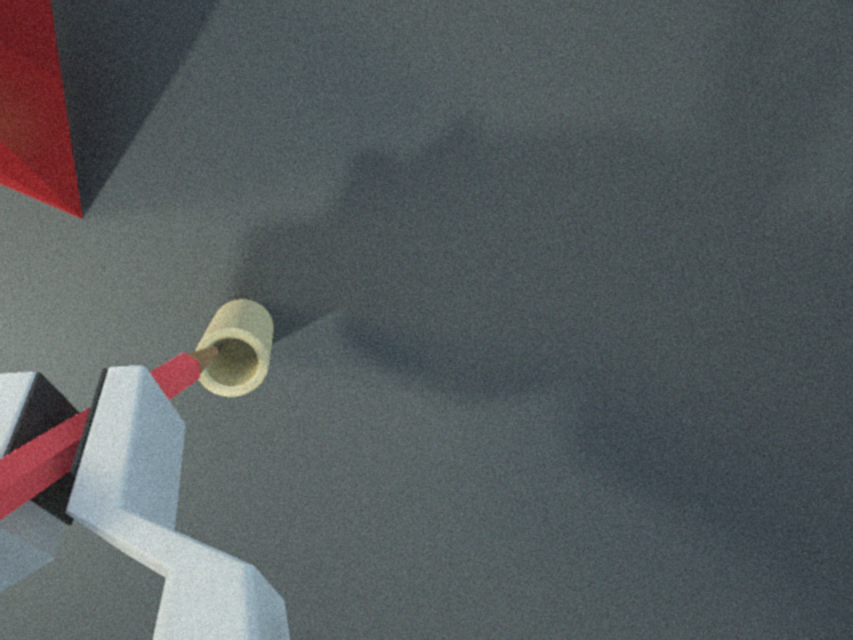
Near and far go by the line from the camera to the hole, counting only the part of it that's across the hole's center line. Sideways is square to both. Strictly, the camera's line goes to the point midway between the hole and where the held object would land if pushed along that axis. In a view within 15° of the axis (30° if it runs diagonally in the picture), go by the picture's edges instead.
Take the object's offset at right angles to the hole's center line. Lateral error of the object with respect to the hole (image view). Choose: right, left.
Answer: Left
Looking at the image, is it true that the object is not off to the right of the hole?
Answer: Yes
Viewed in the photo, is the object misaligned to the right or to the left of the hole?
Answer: Left
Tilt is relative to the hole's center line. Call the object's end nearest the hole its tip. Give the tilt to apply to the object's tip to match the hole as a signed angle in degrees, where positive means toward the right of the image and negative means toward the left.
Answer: -17°
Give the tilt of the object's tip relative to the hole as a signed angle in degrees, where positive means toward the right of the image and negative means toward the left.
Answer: +17°
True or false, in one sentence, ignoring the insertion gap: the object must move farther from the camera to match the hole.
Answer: True, it must move farther from the camera.
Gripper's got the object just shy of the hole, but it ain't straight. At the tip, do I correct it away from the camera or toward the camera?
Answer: Away
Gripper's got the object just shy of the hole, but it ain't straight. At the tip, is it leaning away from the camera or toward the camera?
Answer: Toward
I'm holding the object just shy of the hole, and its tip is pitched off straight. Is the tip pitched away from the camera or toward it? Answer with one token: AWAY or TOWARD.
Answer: TOWARD
